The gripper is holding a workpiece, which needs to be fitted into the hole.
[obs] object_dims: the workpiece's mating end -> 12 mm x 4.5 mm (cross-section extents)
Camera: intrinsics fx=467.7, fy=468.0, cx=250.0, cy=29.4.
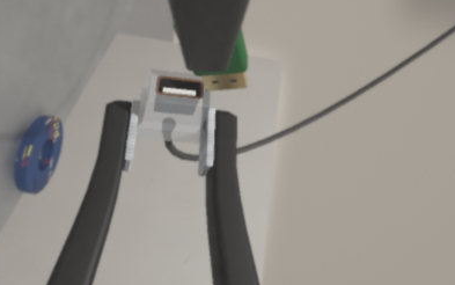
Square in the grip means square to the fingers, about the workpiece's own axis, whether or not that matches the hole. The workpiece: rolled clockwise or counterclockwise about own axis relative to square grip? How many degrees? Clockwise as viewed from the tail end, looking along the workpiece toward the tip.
0 deg
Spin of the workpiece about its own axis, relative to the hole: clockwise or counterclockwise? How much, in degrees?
0 deg
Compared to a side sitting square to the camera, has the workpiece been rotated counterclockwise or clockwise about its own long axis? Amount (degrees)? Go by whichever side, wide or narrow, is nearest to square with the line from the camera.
16 deg clockwise
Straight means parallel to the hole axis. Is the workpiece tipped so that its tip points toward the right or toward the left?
Its tip points toward the right.
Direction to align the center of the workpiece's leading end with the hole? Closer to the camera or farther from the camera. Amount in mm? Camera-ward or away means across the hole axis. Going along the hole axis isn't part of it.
5.1 mm closer
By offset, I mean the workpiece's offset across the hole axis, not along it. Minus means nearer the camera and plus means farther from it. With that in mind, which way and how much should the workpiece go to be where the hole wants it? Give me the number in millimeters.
-5.1 mm
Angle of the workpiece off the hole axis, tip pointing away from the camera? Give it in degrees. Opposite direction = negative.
+11
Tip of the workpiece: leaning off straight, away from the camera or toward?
Away
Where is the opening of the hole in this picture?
(180, 87)
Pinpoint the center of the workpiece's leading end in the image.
(227, 83)
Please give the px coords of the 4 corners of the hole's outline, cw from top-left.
(159, 77), (201, 82), (200, 96), (158, 92)
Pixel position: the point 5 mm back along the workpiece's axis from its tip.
(224, 75)
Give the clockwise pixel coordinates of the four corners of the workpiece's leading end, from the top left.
(207, 78), (246, 75), (247, 88), (207, 91)
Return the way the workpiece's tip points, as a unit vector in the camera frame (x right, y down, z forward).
[0.11, 0.54, 0.83]
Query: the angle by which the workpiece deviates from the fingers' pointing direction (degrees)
12
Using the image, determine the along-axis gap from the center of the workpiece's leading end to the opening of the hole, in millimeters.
3.1
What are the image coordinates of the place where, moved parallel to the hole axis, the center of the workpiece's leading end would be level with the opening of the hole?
(224, 88)
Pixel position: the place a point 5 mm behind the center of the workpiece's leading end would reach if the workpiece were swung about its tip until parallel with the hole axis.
(231, 74)
